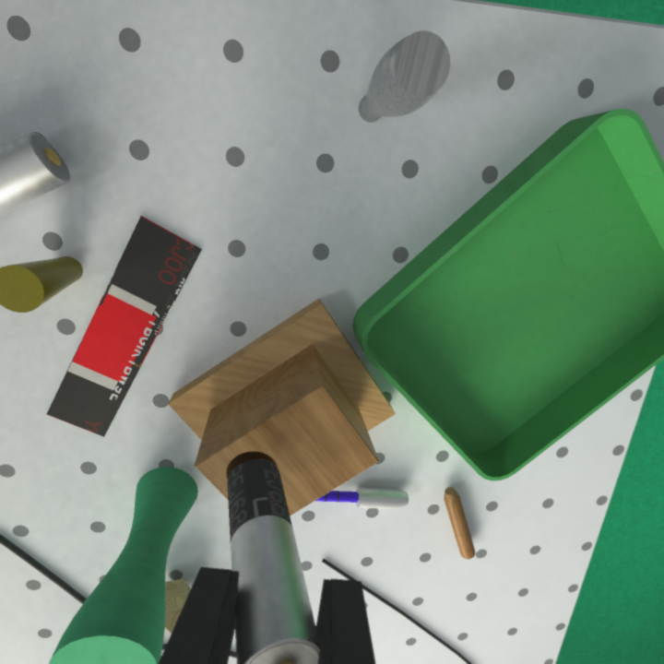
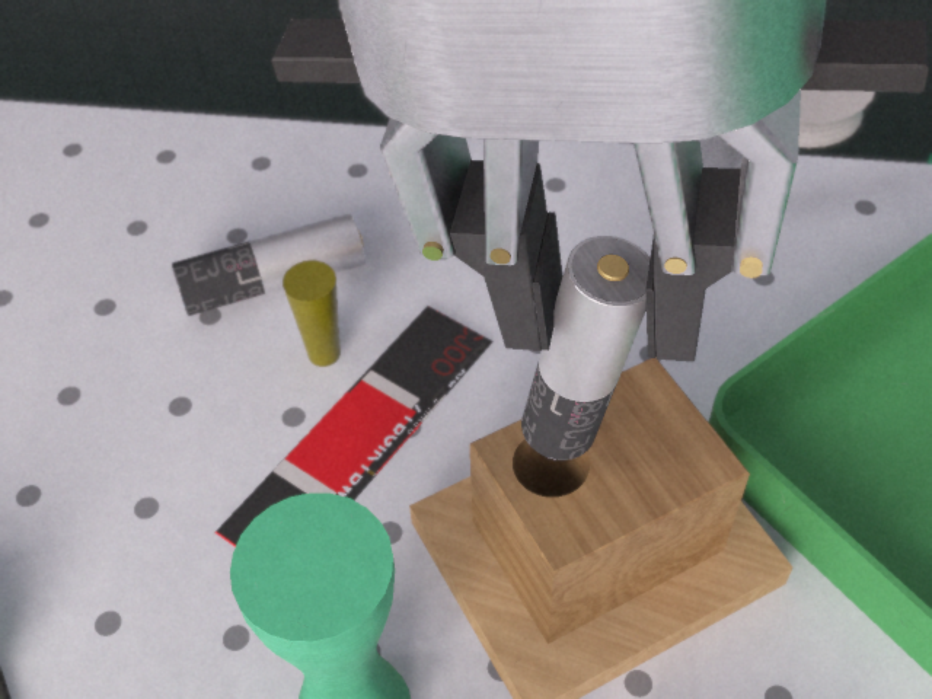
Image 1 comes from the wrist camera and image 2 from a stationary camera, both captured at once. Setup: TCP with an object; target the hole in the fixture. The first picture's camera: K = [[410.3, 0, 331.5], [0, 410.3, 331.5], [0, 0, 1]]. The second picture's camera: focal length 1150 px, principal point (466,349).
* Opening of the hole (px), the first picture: (252,473)
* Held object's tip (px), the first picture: (254,480)
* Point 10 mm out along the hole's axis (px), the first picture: (251,489)
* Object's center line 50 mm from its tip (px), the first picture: (270,595)
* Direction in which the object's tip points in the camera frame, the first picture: [-0.27, -0.34, 0.90]
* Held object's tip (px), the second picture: (558,427)
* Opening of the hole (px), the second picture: (551,463)
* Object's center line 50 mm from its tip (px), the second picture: (594,321)
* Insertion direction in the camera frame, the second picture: [0.02, 0.60, 0.80]
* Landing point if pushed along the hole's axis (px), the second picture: (556,449)
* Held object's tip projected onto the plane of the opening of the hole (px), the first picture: (255,463)

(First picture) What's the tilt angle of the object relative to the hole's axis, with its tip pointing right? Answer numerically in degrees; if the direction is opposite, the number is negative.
-8.0

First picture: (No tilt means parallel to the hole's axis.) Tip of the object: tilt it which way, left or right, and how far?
8.0° to the right

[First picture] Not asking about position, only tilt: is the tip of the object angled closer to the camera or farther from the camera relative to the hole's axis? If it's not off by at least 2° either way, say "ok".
ok

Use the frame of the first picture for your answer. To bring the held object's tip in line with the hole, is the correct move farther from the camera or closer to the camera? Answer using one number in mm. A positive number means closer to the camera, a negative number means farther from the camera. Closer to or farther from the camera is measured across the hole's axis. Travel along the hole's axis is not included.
-5.0

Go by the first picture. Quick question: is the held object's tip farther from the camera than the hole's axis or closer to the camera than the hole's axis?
Closer
